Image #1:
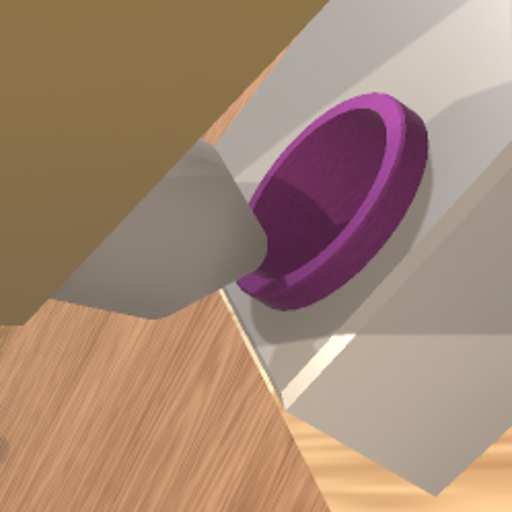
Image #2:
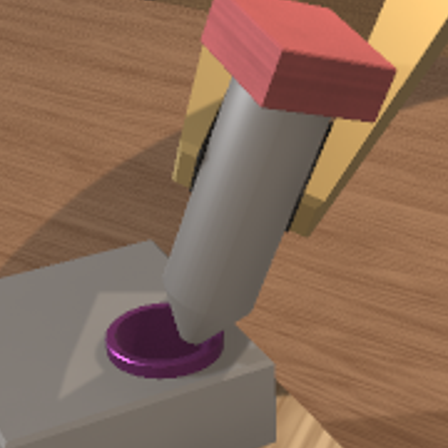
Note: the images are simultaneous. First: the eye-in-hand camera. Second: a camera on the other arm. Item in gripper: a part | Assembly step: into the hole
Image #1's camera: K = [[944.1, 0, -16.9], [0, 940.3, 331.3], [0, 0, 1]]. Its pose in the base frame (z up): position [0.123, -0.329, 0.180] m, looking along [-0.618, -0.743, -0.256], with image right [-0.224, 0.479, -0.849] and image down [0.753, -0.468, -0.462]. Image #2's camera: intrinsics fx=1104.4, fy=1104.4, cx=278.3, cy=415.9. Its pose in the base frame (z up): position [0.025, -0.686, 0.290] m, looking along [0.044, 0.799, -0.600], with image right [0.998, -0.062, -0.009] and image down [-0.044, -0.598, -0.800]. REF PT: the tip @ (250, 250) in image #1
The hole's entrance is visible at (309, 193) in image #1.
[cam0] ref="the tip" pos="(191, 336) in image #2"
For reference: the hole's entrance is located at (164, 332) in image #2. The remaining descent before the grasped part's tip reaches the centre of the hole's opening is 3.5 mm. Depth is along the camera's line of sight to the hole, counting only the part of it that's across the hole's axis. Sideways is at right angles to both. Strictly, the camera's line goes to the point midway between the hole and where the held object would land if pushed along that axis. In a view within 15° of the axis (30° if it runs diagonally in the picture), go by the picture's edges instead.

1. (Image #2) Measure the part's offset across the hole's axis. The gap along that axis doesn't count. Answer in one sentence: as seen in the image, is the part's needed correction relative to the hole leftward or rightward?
Its needed correction is leftward.

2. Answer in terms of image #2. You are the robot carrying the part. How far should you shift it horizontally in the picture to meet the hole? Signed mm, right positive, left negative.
-7.9 mm

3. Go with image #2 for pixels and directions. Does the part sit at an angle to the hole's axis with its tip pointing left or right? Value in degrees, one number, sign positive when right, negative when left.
-21

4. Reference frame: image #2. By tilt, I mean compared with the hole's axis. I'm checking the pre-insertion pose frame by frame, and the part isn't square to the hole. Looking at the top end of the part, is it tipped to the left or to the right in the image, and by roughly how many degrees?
To the right, about 21°

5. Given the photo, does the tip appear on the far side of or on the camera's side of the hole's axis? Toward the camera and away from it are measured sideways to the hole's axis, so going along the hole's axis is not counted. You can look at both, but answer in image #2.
Camera's side

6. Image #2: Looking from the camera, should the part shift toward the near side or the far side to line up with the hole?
Far side

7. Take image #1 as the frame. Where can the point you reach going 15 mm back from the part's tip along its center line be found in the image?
(173, 229)

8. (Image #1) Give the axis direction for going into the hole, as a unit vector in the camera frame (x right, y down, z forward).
[0.85, 0.46, 0.26]

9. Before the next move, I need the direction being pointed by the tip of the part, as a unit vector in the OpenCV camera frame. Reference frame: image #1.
[0.88, 0.16, 0.45]

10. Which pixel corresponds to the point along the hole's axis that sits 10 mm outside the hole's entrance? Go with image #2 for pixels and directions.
(162, 303)

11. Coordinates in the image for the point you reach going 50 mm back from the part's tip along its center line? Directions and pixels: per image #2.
(247, 188)

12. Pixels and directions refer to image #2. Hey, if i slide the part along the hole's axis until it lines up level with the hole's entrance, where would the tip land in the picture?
(192, 346)

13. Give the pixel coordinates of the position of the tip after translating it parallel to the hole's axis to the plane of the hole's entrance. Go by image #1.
(268, 261)

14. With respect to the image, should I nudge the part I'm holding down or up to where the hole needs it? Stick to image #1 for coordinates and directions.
up

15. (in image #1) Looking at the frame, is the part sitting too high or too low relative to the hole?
Too low
